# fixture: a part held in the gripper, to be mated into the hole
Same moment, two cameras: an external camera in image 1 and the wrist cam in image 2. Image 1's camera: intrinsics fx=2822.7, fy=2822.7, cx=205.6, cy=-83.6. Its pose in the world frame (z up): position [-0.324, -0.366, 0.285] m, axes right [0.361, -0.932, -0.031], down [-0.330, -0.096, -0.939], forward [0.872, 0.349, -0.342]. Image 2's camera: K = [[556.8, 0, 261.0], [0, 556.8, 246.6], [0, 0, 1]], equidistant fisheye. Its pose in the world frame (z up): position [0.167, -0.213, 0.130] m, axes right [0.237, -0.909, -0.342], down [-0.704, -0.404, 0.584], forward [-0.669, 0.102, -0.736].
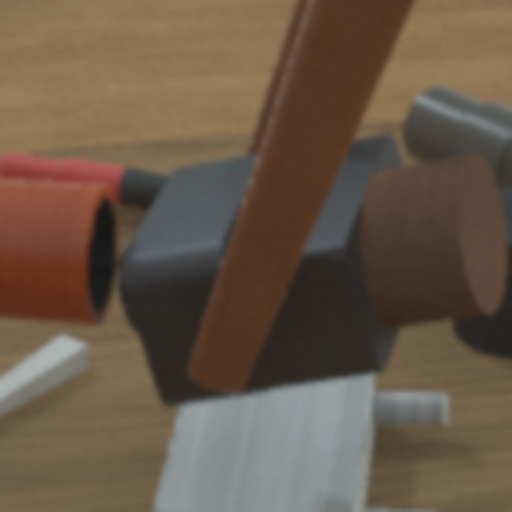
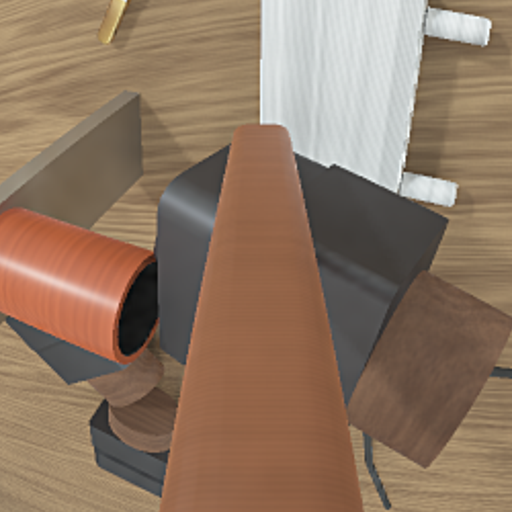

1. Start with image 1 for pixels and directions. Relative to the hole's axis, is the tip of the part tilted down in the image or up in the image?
Down
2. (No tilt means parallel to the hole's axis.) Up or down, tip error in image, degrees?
Down 12°
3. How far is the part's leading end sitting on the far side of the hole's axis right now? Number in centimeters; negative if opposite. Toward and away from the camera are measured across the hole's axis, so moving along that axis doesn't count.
+1.6
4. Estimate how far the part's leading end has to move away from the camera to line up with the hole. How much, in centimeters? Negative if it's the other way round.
-1.6
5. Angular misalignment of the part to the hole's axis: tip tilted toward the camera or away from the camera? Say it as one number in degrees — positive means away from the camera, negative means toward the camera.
+9
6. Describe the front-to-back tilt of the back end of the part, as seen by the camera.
Leaning toward the camera
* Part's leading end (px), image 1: [134, 290]
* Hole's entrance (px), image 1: [102, 255]
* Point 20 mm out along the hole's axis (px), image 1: [215, 262]
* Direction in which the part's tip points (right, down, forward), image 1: [-0.93, 0.19, 0.31]
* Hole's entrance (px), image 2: [142, 309]
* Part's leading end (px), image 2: [179, 232]
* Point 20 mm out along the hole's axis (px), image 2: [232, 341]
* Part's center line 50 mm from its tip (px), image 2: [396, 357]
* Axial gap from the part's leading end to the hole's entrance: 0.2 cm
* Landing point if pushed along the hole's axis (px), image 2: [169, 229]
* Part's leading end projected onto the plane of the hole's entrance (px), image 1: [121, 289]
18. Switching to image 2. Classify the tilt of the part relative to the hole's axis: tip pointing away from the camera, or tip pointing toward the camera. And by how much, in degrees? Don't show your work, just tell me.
Away, 9°
